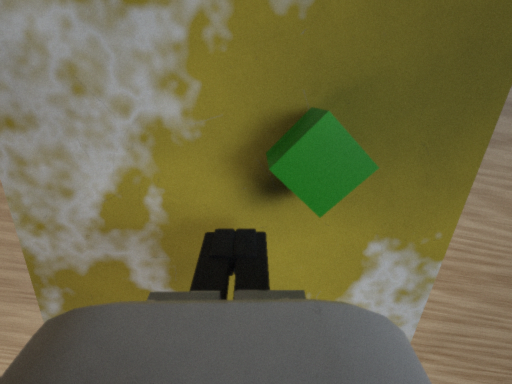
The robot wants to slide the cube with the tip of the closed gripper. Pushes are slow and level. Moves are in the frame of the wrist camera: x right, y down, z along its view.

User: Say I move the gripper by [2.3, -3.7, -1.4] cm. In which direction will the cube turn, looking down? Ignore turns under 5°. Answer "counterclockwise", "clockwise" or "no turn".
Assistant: clockwise
